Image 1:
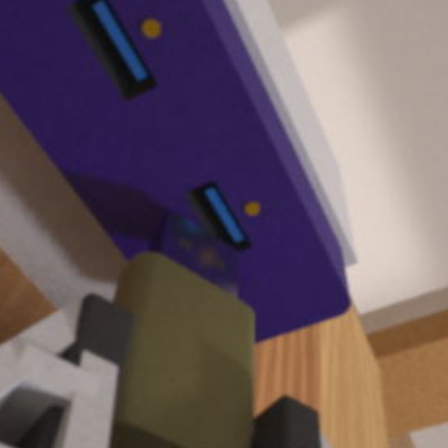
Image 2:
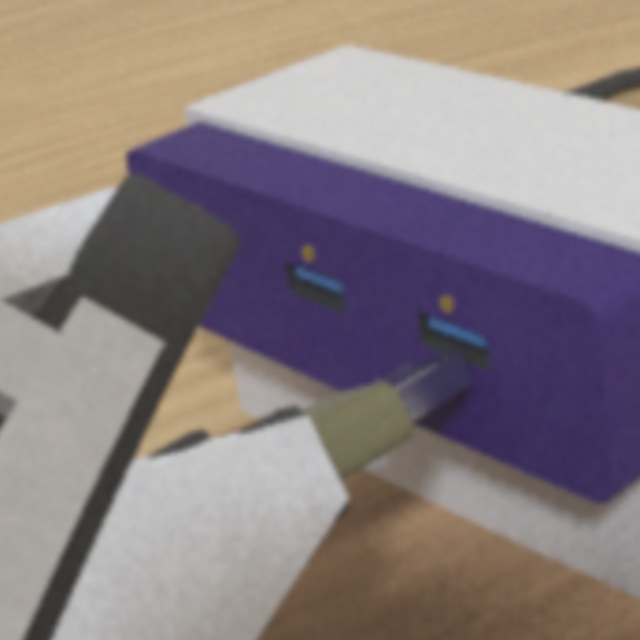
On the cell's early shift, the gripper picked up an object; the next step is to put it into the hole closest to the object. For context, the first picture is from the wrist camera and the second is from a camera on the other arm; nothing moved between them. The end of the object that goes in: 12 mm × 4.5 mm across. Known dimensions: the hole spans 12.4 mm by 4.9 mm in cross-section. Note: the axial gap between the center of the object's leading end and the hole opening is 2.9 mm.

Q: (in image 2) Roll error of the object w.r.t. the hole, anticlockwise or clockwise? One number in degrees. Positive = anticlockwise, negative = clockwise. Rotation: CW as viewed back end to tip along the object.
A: +26.9
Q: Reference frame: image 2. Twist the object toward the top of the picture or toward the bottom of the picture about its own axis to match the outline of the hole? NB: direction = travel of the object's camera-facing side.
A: down
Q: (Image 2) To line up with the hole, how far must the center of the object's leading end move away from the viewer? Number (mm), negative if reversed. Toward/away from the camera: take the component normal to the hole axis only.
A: -2.1
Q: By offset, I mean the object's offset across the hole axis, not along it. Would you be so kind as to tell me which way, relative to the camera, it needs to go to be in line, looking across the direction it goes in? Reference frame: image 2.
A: Toward the camera
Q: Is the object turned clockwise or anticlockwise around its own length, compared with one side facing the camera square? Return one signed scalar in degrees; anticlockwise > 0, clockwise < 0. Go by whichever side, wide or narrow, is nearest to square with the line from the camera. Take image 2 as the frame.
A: -9.8
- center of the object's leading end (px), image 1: (196, 240)
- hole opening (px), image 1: (219, 221)
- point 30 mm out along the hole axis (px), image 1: (204, 380)
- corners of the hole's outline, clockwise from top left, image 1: (182, 193), (214, 180), (253, 247), (223, 258)
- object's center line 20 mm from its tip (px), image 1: (182, 340)
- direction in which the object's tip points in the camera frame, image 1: [0.02, -0.64, 0.77]
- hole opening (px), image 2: (453, 341)
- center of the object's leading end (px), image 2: (439, 373)
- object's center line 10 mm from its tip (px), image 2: (380, 408)
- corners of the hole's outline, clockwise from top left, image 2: (416, 310), (486, 336), (490, 372), (421, 344)
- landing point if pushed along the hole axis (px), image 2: (455, 363)
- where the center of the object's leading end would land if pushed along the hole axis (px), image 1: (198, 228)
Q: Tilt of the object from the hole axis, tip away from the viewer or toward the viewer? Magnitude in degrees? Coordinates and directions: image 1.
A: 0.0°
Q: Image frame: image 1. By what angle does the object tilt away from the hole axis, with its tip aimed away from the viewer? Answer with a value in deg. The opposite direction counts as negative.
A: 0.0
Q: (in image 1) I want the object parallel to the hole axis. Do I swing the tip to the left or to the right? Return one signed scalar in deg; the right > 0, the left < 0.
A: 0.0
